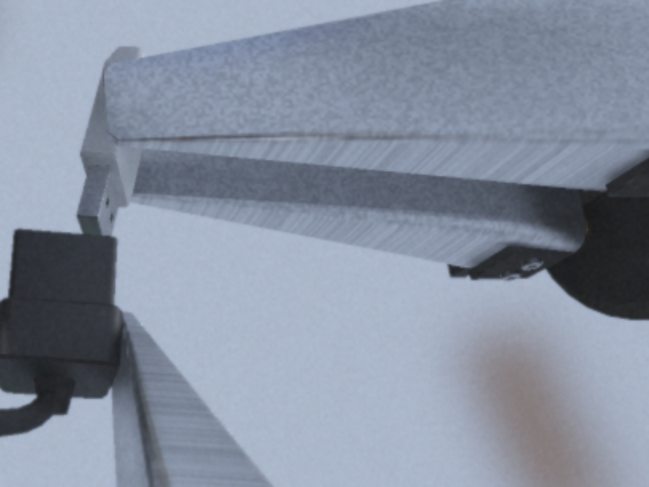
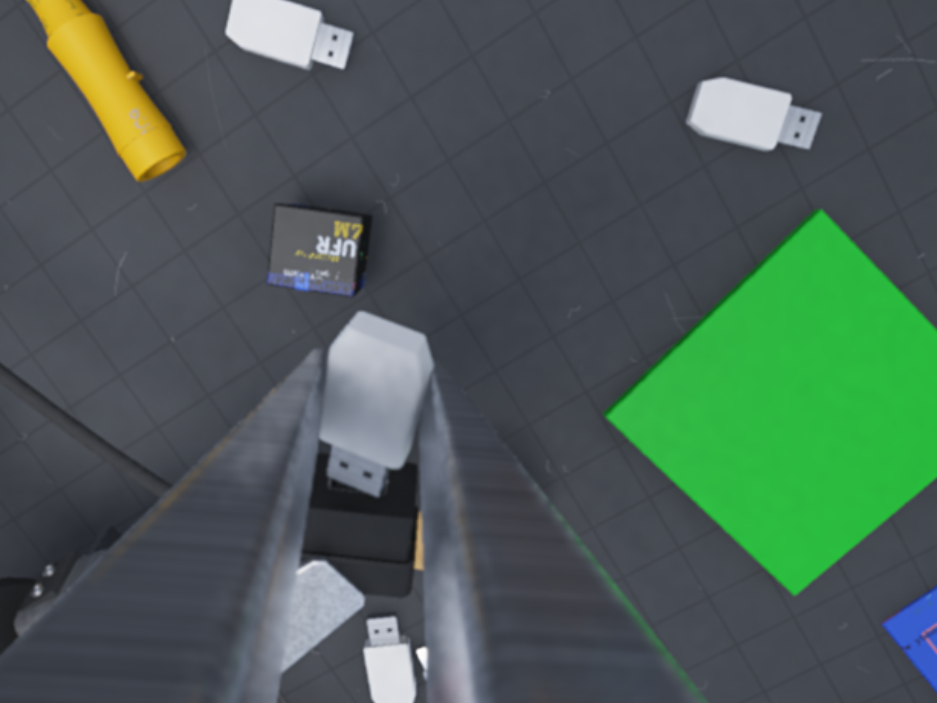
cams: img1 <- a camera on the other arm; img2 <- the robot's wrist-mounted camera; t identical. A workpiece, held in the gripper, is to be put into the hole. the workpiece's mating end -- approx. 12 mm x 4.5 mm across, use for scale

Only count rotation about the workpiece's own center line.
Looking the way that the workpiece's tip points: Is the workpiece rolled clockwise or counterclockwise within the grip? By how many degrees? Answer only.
clockwise, 19°
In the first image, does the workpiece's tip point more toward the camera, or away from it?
toward
